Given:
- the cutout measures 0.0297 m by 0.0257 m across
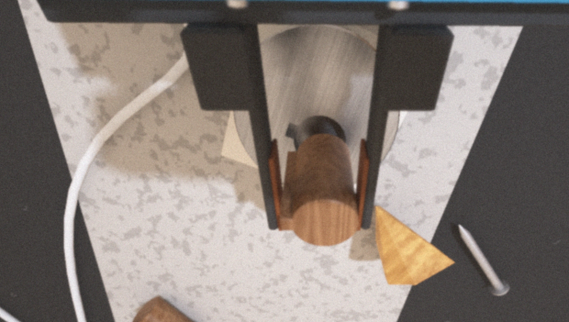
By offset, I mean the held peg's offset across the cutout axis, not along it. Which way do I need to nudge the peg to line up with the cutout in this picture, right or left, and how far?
Left, 2.7 mm
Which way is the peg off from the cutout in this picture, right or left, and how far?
Right, 2.7 mm
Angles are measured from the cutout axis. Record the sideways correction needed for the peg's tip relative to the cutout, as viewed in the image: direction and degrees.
Right, 4.7°
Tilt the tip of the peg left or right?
Right
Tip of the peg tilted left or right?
Left
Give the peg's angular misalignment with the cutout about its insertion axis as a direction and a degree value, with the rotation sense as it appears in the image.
anticlockwise 20.5 deg
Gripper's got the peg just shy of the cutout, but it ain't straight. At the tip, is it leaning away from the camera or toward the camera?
Toward
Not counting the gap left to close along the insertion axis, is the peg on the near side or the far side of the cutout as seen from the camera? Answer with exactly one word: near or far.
far
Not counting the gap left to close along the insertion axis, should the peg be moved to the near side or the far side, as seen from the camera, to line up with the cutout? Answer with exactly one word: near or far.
near
